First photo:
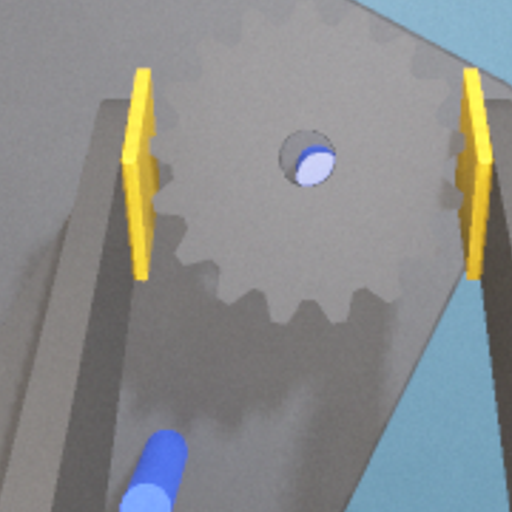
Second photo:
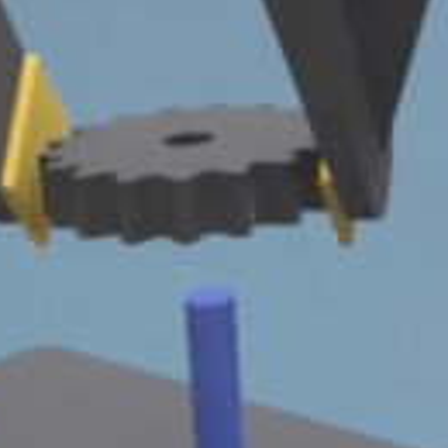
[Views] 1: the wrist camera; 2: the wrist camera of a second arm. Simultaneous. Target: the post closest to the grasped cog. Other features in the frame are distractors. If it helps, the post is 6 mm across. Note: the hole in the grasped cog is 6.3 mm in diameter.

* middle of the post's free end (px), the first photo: [321, 177]
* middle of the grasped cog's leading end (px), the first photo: [307, 157]
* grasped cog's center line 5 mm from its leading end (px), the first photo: [307, 158]
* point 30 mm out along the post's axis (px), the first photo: [329, 193]
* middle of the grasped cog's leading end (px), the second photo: [192, 199]
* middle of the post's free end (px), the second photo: [209, 295]
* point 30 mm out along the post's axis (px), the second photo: [192, 47]
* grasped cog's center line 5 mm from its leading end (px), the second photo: [189, 158]
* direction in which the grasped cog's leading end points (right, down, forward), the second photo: [0.12, 0.93, 0.35]
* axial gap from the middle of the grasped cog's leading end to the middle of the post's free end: 11.0 mm
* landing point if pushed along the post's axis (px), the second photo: [198, 287]
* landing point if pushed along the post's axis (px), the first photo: [306, 153]

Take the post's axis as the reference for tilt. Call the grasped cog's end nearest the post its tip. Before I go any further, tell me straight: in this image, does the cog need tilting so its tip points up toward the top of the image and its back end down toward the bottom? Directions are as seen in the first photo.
Yes

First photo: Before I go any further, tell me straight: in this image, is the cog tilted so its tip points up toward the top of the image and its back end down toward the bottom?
No

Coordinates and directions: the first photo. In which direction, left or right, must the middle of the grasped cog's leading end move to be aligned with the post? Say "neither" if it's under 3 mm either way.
neither

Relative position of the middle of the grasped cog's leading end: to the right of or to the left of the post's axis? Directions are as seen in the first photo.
left

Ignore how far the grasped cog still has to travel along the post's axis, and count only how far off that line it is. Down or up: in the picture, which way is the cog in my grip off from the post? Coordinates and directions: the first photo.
up

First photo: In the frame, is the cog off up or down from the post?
up
